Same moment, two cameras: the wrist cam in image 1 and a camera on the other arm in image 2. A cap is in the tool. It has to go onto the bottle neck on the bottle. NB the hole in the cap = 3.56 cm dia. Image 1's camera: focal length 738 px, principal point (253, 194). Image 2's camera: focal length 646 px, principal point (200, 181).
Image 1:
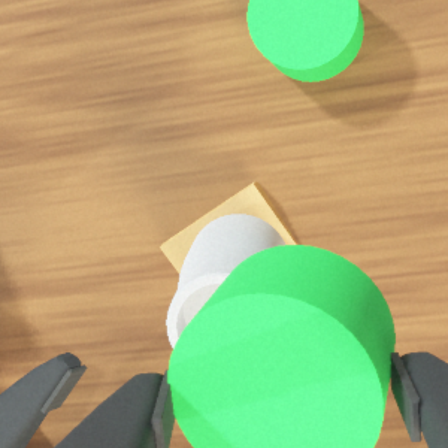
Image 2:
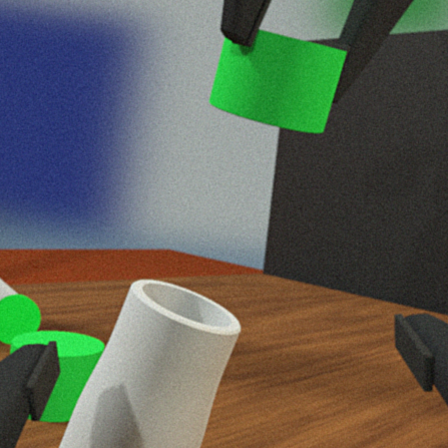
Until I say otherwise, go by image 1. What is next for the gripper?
Tilt the cap's rear end 11° right and 4° to the near side, pivoting on its leading end. Move the cap 19 mm left and 27 mm to the far side. Then push it straight on.
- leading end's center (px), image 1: (301, 332)
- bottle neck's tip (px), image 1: (222, 327)
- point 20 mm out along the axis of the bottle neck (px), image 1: (214, 356)
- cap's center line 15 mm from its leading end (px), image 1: (285, 366)
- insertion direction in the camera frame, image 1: [0.06, -0.22, 0.97]
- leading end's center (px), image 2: (265, 116)
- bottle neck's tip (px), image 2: (187, 304)
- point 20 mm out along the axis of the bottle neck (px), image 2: (213, 239)
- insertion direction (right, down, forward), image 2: [-0.37, 0.93, 0.08]
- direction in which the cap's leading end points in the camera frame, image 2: [-0.24, 0.94, 0.23]
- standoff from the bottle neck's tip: 59 mm
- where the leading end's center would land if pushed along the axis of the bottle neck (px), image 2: (199, 281)
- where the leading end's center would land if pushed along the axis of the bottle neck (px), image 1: (301, 249)
